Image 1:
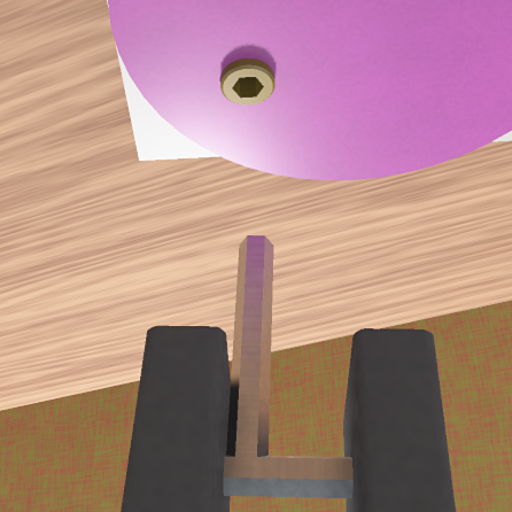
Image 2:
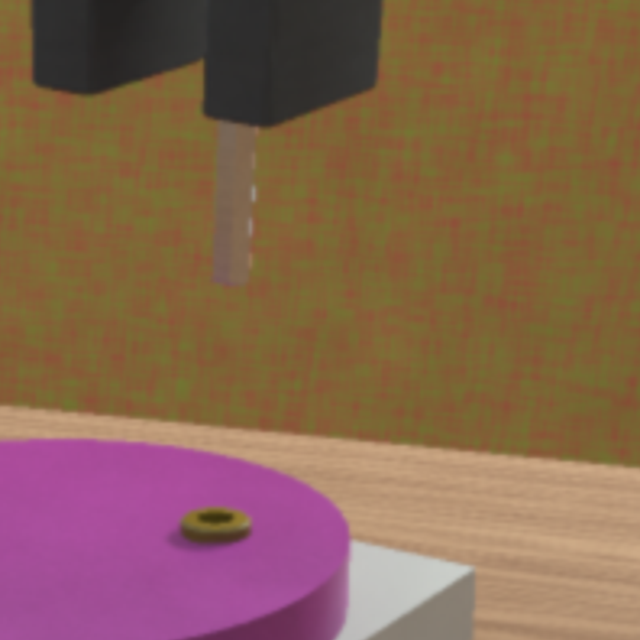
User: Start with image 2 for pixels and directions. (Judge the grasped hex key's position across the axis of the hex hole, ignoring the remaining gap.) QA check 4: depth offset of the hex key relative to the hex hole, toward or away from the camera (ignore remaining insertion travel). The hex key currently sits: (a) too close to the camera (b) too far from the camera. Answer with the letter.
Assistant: b
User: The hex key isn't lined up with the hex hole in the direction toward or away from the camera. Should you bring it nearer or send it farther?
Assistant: Nearer
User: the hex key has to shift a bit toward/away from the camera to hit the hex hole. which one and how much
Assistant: toward, 2.2 mm
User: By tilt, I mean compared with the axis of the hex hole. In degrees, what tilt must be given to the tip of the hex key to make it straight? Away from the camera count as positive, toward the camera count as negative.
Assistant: -6°
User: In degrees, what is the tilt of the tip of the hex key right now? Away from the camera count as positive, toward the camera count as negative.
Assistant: +6°
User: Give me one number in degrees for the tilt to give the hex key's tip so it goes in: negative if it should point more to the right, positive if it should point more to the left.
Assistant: -2°
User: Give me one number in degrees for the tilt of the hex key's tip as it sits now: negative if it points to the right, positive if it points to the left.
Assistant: +2°
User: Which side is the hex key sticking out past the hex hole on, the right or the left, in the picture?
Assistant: right
